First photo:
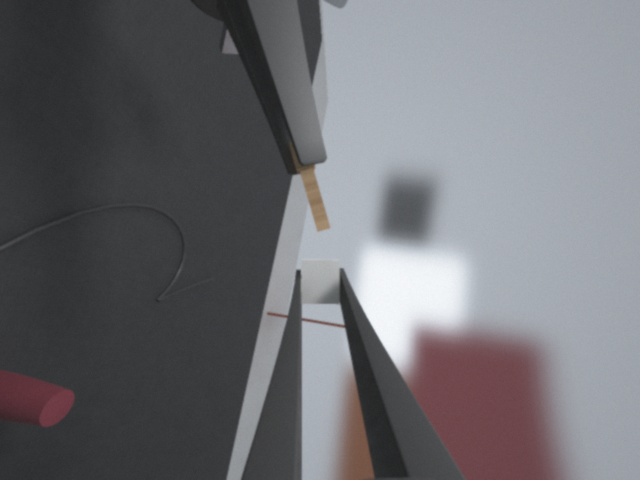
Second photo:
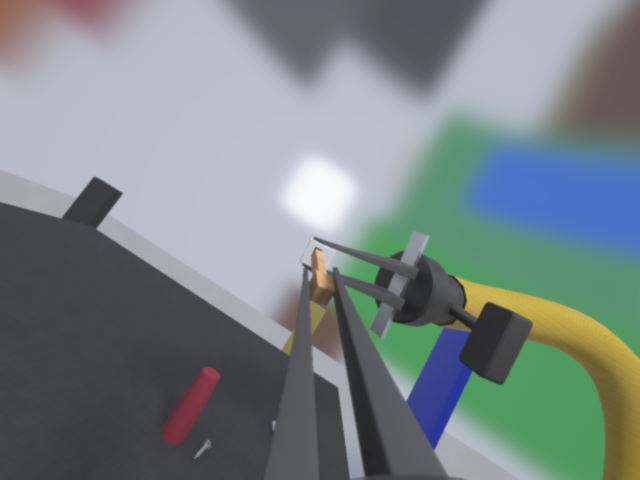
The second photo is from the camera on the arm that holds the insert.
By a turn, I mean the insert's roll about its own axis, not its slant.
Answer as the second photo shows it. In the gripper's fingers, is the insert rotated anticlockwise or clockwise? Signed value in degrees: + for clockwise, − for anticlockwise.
29.1
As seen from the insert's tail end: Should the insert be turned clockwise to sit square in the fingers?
no
